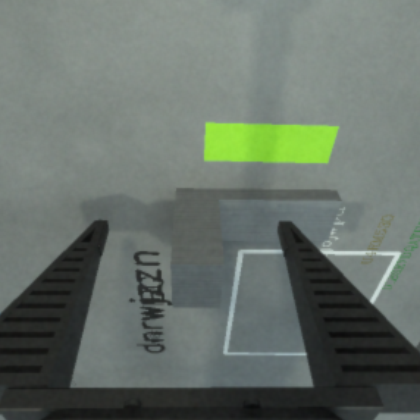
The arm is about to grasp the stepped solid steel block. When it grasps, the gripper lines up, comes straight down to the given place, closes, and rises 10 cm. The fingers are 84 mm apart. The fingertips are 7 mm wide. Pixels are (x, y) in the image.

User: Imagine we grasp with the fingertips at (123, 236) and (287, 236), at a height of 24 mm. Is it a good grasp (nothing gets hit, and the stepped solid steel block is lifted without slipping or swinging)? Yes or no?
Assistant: Yes
